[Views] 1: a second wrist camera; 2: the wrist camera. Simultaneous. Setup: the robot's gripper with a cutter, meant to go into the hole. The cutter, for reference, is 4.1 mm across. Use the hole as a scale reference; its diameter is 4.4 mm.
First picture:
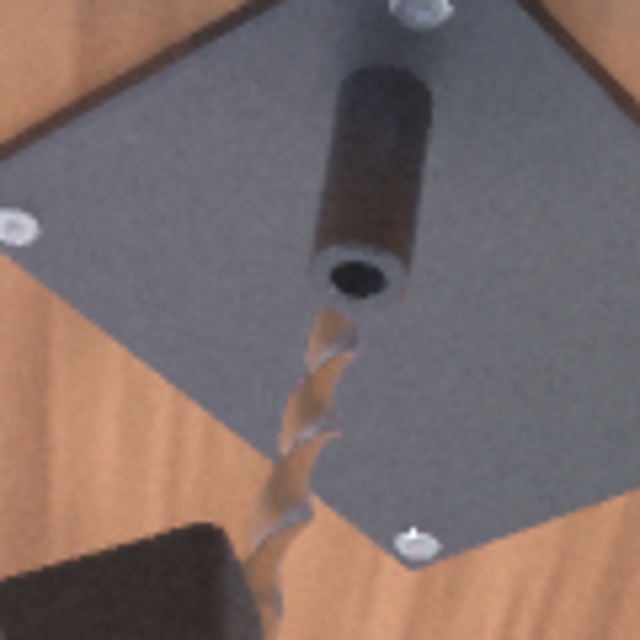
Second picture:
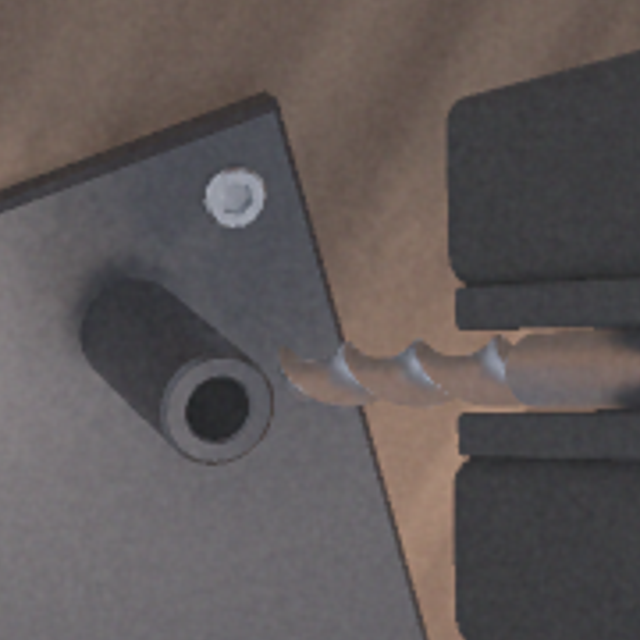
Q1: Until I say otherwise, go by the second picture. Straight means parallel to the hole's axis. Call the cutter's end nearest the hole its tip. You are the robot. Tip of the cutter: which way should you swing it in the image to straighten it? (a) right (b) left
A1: a
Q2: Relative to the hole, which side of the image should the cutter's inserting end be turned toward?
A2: Right
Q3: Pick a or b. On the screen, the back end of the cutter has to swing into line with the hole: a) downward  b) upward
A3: a
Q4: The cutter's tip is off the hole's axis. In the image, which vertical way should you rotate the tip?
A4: Up
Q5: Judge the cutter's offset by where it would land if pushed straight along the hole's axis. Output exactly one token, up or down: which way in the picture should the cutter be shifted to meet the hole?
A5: down
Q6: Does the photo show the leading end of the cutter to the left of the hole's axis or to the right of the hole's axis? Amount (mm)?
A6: 2 mm right
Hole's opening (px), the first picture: [358, 281]
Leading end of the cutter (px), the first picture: [342, 326]
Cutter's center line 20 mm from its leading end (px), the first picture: [290, 490]
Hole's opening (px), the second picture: [219, 410]
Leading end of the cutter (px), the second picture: [294, 374]
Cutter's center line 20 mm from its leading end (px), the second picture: [429, 372]
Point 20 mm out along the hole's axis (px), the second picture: [323, 504]
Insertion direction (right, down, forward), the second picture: [-0.18, -0.27, 0.95]
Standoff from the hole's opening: 9 mm
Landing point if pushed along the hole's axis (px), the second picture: [248, 337]
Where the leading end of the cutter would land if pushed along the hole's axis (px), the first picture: [356, 236]
